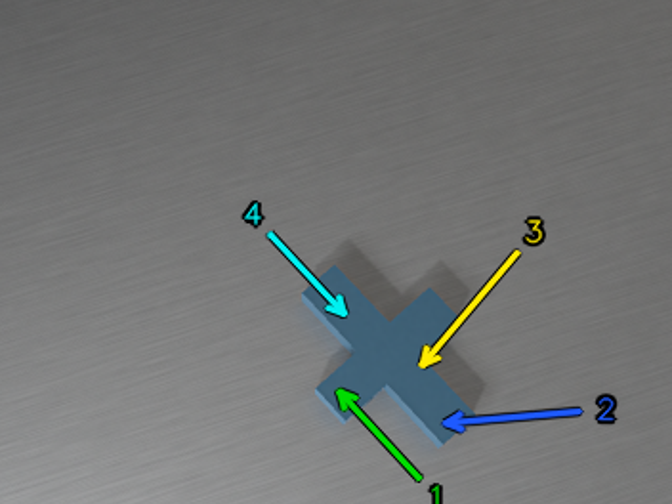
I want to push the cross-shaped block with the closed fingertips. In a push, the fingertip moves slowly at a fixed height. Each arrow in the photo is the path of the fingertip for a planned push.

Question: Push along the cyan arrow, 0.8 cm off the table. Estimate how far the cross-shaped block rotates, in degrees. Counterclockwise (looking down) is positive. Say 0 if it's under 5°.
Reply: 0
